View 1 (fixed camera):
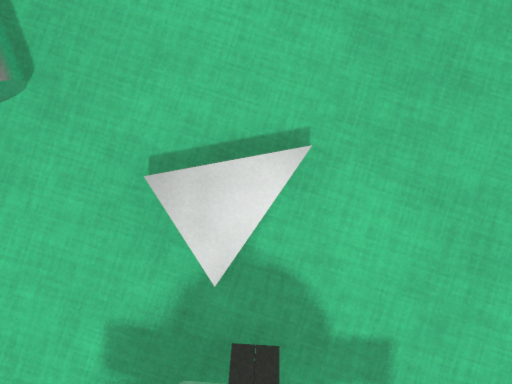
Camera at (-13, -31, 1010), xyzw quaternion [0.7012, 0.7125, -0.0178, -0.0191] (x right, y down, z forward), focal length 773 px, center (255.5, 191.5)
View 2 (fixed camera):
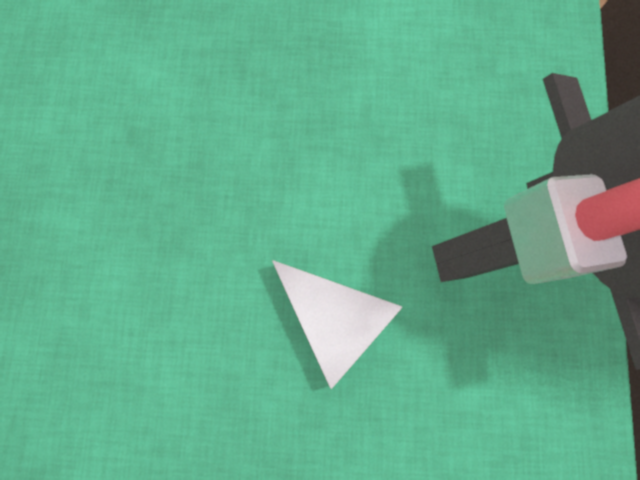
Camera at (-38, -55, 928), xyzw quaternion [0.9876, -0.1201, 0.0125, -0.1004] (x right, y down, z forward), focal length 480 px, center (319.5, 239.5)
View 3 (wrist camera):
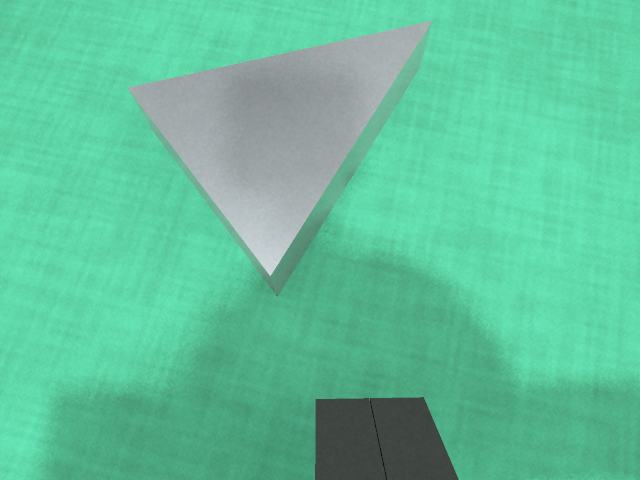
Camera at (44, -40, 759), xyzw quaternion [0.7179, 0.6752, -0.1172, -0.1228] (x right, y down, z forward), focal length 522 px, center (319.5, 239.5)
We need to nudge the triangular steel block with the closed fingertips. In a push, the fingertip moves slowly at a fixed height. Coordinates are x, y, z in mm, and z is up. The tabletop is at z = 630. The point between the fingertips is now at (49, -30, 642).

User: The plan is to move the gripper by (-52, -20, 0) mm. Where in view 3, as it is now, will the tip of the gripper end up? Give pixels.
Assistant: (267, 222)

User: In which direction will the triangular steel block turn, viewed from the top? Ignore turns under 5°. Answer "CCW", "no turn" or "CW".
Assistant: CW
